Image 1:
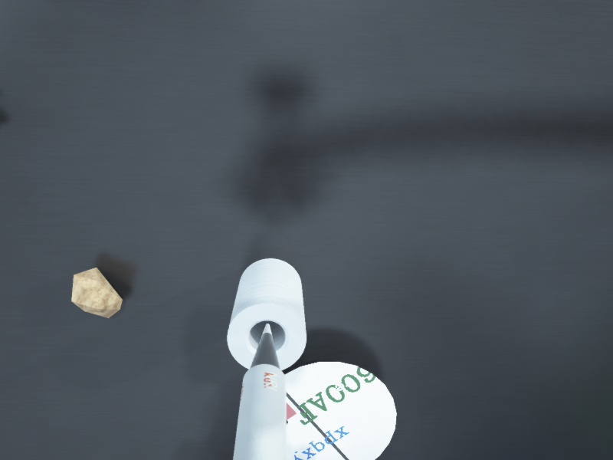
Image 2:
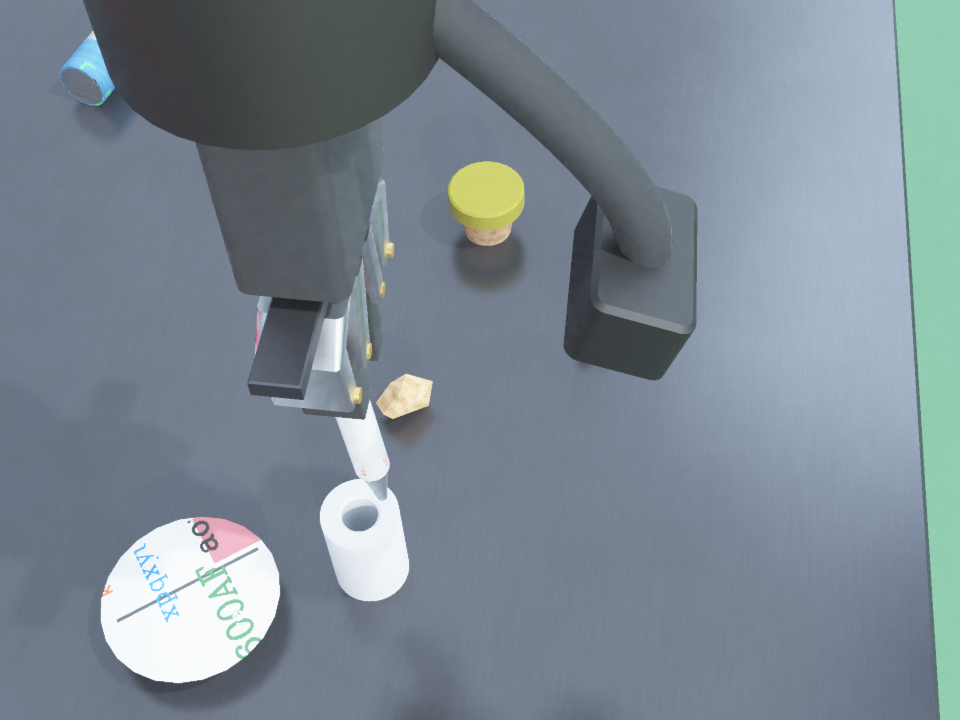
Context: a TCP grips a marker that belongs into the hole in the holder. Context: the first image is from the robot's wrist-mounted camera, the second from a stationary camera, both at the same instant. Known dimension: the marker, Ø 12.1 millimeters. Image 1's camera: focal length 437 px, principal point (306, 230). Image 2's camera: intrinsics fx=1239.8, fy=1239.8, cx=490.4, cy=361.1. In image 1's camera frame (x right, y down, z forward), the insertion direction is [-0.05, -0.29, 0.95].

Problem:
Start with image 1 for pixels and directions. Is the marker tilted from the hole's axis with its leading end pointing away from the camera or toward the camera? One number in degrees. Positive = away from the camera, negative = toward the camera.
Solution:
-4
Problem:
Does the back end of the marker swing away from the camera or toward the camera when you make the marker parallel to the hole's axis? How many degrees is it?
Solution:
4° toward
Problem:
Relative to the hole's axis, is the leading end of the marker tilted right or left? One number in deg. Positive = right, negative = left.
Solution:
0
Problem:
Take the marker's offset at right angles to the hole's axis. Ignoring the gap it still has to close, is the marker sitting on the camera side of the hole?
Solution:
Yes
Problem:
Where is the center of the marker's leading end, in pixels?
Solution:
(267, 325)
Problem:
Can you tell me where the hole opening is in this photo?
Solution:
(267, 338)
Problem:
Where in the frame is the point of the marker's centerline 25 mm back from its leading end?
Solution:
(264, 373)
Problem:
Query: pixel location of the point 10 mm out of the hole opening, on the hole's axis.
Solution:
(265, 354)
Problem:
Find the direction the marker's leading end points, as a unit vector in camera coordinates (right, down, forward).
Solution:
[-0.05, -0.36, 0.93]
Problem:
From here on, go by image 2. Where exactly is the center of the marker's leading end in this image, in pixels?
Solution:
(385, 506)
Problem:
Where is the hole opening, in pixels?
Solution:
(359, 513)
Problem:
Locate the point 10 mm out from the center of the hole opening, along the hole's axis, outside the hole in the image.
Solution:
(356, 500)
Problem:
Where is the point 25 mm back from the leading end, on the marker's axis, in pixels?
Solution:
(373, 471)
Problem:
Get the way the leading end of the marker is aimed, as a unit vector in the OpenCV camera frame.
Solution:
[0.09, 0.58, 0.81]
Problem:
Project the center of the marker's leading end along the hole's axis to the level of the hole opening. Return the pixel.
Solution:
(388, 517)
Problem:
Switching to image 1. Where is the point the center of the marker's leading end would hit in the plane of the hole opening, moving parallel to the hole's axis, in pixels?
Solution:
(268, 312)
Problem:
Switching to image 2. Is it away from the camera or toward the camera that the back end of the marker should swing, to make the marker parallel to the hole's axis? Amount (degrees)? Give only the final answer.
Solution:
1° toward
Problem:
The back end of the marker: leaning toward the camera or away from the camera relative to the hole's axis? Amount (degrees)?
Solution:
1° away
